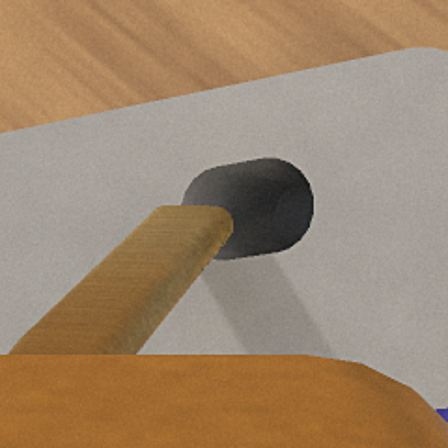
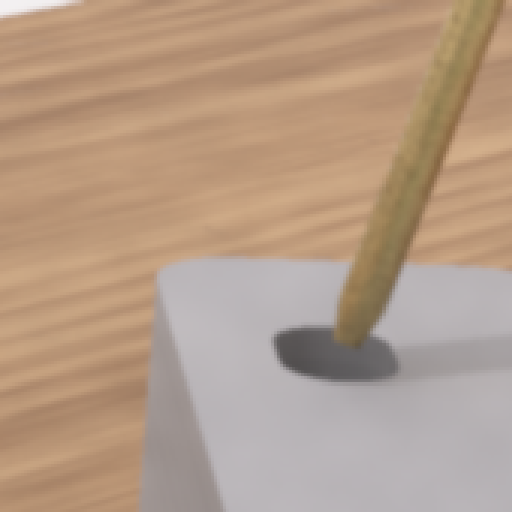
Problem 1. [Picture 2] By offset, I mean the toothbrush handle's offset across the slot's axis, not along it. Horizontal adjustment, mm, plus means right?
-1.0 mm
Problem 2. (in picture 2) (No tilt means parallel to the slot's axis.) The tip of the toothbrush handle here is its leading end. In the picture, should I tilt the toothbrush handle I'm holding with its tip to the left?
No
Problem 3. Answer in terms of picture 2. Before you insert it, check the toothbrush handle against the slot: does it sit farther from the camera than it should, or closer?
Closer
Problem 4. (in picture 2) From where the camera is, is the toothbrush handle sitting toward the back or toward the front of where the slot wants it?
front
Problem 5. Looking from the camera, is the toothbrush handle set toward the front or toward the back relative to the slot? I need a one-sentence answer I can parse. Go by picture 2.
It is set toward the front.
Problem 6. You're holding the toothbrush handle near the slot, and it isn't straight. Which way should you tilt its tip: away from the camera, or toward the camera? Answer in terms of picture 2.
away
